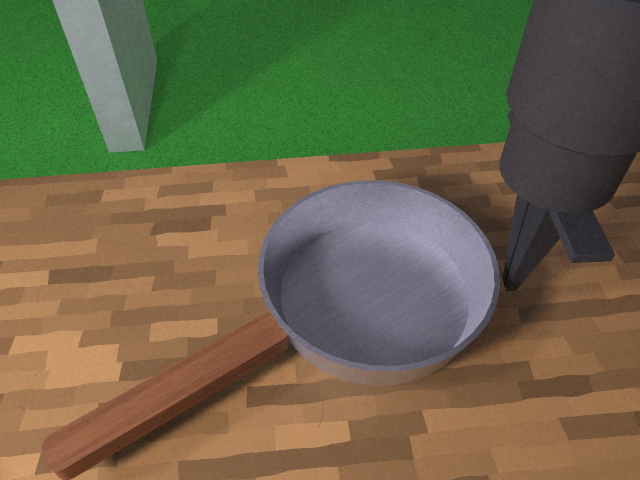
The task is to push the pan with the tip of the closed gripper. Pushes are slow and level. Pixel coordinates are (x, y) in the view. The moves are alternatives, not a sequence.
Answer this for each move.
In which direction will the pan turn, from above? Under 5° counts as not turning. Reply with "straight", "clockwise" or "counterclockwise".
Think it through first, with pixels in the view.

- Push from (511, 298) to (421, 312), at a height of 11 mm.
Center of mass: (361, 292)
Looking along the push, its line passes 21 mm left of the center of mass.
Pushing on the left turns it clockwise.
Answer: clockwise

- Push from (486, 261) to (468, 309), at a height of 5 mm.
Center of mass: (361, 292)
Looking along the push, its line passes 69 mm left of the center of mass.
Pushing on the left turns it clockwise.
Answer: clockwise

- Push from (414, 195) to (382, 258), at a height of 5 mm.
Center of mass: (361, 292)
The line of the push goes through the center of mass.
That leaves almost no lever to turn it.
Answer: straight

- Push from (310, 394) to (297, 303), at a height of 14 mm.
Center of mass: (361, 292)
Looking along the push, its line passes 44 mm left of the center of mass.
Pushing on the left turns it clockwise.
Answer: clockwise

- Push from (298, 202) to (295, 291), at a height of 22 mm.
Center of mass: (361, 292)
Looking along the push, its line passes 45 mm right of the center of mass.
Pushing on the right turns it counterclockwise.
Answer: counterclockwise
